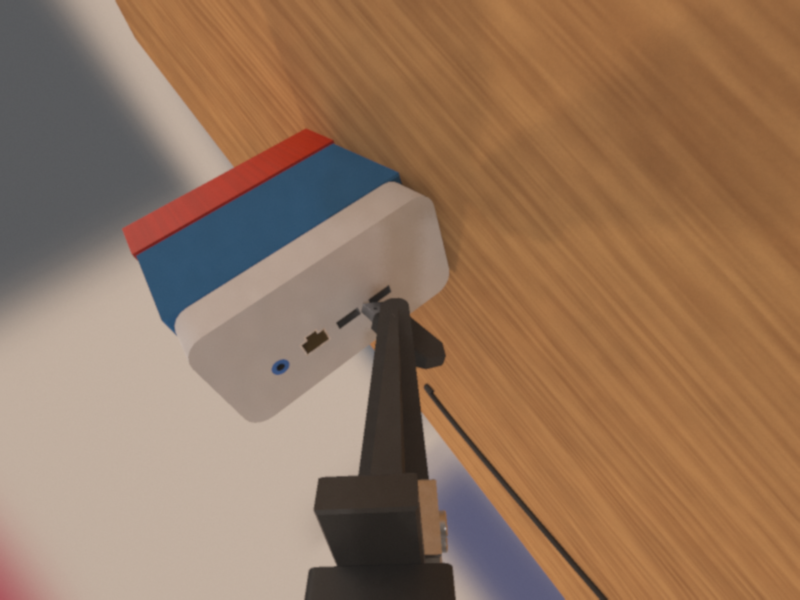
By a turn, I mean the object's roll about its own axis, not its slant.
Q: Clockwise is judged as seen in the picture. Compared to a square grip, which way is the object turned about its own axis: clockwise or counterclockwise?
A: Clockwise
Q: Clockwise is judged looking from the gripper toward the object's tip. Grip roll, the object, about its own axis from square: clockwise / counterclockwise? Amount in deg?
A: Clockwise, 22 degrees
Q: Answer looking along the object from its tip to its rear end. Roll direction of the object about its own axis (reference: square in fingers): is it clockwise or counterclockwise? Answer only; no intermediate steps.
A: Counterclockwise
